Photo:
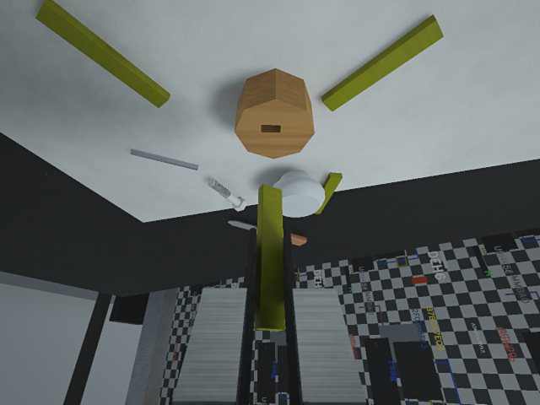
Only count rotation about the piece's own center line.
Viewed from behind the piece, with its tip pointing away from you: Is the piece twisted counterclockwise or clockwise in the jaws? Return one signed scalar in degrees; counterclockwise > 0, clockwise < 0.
-29.1
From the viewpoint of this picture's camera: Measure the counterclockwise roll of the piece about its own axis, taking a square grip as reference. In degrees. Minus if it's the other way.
-29.1
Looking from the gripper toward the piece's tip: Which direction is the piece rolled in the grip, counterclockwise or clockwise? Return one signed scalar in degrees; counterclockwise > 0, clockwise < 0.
-29.1
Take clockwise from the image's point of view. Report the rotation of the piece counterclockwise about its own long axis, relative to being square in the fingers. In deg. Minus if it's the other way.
-29.1
